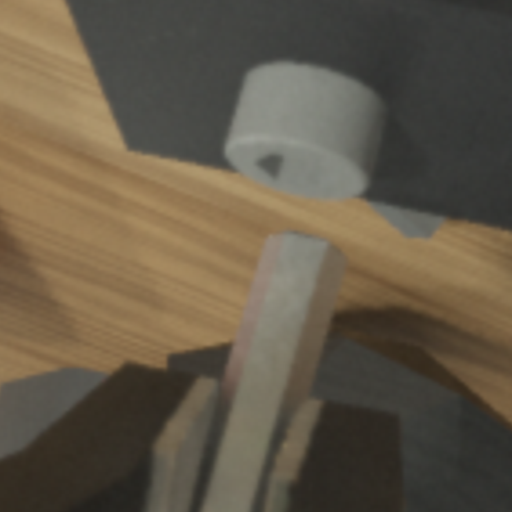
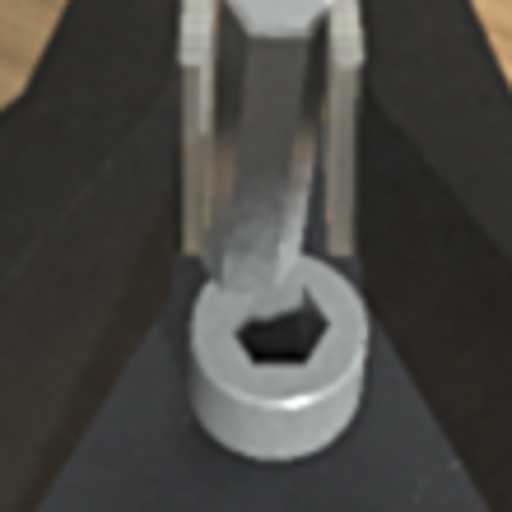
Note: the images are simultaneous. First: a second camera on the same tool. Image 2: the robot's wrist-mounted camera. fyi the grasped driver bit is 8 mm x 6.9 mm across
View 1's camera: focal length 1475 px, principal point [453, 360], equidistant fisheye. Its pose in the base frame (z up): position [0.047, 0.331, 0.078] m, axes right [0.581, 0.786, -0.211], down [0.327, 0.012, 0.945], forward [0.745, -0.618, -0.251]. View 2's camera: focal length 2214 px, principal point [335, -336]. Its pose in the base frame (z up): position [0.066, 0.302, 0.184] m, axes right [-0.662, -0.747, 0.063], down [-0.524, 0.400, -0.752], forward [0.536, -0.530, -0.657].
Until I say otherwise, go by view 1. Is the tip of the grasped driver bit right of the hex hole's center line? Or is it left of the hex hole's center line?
Right

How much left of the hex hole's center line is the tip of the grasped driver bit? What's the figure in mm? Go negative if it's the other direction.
-2.9

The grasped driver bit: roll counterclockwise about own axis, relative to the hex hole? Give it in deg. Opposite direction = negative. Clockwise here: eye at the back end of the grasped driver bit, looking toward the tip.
-2

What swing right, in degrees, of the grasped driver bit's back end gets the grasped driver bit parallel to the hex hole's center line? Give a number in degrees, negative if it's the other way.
2

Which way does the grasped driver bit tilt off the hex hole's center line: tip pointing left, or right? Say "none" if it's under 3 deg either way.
none

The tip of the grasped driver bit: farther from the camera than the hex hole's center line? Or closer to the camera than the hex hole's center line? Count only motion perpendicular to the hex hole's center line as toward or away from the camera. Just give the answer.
Farther

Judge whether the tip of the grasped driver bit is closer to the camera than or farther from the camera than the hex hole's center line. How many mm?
Farther, 1.5 mm

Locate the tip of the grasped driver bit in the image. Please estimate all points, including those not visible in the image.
[308, 244]

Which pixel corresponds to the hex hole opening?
[295, 171]

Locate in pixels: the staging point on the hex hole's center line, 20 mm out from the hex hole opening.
[242, 370]

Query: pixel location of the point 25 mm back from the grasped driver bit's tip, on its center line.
[234, 496]

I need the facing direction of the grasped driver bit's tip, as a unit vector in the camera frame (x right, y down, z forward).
[0.25, -0.94, 0.25]

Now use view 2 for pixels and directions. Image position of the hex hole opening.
[278, 324]

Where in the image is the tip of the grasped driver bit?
[247, 257]

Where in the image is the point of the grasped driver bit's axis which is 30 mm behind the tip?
[278, 7]

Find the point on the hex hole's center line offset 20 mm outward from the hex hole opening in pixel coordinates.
[291, 171]

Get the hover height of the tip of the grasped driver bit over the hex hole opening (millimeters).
6.2 mm

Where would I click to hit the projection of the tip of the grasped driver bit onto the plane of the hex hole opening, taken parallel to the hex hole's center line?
[244, 302]

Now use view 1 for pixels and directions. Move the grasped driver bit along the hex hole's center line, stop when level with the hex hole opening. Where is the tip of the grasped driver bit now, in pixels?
[324, 184]

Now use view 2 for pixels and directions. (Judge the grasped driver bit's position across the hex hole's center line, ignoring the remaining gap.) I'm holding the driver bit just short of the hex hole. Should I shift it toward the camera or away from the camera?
I should shift it toward the camera.

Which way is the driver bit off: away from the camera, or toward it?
away
